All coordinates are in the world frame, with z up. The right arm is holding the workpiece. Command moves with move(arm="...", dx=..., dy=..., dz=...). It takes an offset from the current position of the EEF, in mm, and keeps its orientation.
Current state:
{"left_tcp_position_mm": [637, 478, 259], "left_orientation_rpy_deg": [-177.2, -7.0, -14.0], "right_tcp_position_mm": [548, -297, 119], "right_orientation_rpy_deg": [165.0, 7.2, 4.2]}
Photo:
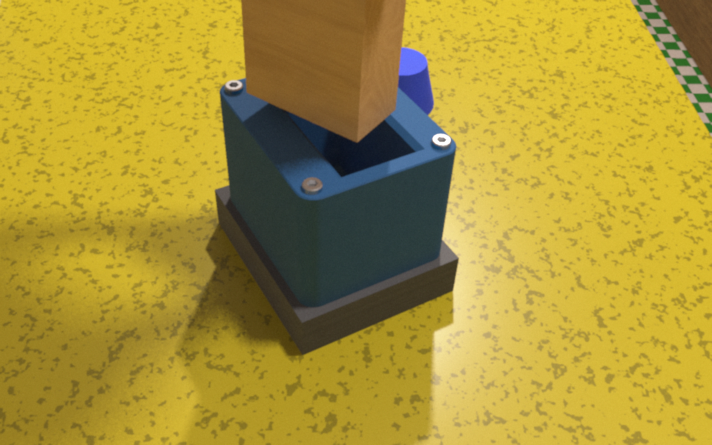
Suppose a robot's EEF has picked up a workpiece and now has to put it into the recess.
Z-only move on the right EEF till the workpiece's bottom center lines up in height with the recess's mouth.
move(arm="right", dx=0, dy=0, dz=-6)

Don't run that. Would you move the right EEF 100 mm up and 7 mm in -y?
move(arm="right", dx=0, dy=-7, dz=100)
